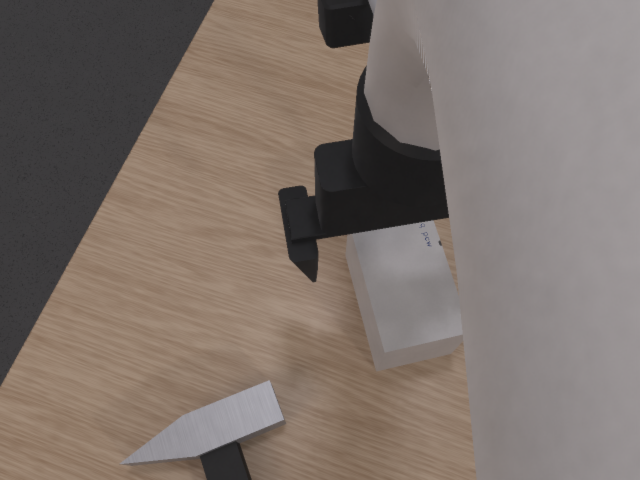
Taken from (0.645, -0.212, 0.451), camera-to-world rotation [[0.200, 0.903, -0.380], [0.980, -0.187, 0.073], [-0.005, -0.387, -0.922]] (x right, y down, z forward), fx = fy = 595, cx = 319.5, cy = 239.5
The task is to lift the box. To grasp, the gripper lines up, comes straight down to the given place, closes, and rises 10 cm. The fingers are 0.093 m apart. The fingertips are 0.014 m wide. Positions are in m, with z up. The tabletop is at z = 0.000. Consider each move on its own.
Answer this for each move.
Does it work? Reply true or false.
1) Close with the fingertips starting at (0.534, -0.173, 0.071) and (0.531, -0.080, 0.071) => false
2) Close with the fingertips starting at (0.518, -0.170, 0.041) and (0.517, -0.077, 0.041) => true
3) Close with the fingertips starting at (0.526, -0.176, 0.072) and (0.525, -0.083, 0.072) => false
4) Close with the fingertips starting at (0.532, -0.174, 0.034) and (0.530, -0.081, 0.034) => true
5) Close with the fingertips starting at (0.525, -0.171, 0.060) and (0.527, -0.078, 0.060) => true
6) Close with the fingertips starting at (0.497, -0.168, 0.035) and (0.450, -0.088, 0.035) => false
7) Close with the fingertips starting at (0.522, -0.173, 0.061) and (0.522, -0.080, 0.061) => true
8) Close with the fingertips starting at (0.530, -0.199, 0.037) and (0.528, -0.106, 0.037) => false
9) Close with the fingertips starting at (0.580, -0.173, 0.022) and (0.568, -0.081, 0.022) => true
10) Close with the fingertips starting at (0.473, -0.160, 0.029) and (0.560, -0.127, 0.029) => false
